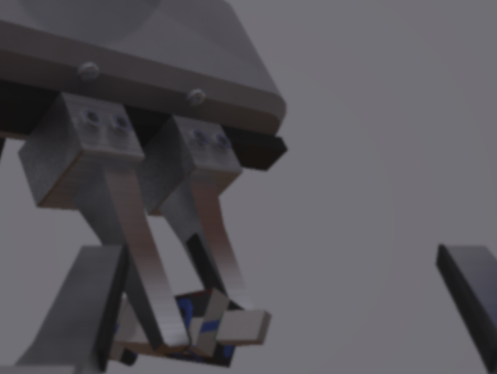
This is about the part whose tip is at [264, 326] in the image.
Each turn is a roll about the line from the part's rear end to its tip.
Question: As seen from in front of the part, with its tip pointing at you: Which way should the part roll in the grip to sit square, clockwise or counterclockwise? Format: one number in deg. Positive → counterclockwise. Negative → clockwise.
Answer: 28

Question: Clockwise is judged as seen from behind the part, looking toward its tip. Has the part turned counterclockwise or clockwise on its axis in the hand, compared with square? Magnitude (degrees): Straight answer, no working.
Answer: 28 degrees counterclockwise

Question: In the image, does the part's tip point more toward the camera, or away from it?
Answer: Toward

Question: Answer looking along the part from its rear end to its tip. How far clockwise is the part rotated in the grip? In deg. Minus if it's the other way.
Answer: -28

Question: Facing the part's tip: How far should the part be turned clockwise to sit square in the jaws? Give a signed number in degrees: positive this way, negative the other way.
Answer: -28
